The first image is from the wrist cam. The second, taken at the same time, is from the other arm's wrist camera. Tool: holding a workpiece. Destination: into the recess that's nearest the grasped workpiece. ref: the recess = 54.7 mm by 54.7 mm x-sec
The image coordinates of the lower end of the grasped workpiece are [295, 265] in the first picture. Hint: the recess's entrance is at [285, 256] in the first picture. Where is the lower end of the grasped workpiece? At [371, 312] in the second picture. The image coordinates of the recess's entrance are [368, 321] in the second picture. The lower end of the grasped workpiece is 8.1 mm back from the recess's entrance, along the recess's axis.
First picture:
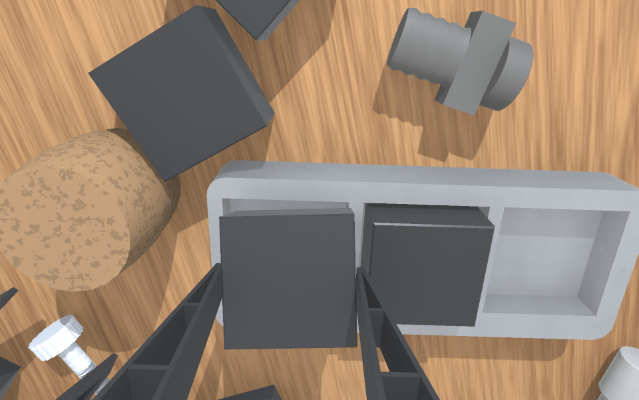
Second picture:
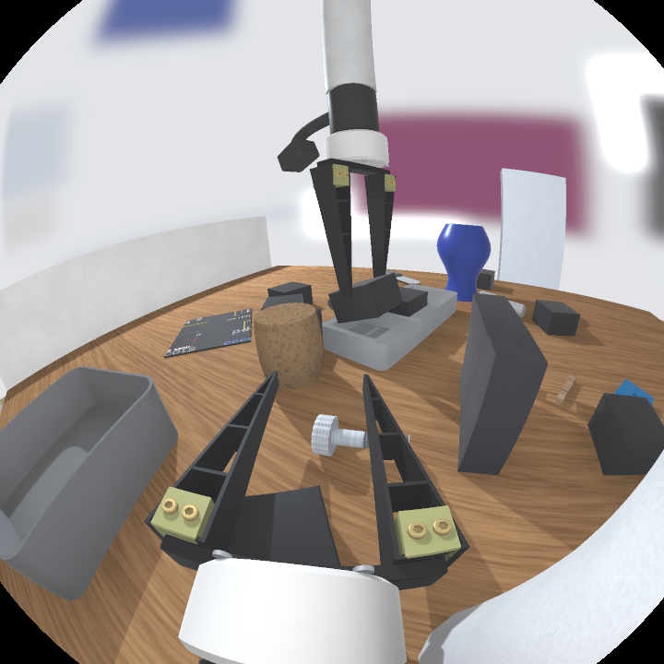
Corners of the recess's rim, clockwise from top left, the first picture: [222, 198], [349, 202], [342, 308], [227, 305]
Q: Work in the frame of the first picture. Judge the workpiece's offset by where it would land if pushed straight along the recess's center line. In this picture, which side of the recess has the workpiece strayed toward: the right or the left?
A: It has strayed toward the right.
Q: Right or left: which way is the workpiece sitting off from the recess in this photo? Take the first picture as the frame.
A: right
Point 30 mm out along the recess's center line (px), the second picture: [367, 292]
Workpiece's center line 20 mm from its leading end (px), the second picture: [365, 293]
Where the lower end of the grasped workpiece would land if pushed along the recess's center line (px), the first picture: [296, 256]
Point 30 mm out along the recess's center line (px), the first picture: [279, 294]
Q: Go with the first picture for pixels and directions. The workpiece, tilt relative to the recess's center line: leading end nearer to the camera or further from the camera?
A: Further
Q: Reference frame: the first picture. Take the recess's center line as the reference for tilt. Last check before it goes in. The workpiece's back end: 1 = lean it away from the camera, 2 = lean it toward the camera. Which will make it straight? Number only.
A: 1
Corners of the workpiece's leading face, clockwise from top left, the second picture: [339, 323], [365, 308], [402, 302], [378, 317]
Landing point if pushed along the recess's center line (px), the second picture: [371, 320]
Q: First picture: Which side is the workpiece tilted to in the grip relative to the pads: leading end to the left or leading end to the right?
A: Right
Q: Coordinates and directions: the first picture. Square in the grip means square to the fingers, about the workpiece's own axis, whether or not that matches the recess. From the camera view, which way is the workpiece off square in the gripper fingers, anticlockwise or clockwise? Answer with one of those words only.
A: anticlockwise
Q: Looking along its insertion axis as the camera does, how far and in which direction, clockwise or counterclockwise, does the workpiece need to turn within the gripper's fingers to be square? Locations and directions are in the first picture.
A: It needs to turn 3.4° clockwise in the fingers.
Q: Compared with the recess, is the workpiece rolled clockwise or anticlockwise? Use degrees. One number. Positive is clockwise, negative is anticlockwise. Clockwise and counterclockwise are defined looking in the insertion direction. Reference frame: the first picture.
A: -3.7
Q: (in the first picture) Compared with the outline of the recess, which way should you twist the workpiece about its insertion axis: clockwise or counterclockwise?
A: Twist it clockwise.
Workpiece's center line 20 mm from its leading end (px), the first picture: [291, 275]
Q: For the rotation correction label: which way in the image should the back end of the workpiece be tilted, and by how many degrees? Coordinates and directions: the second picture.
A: Right, 16.0°
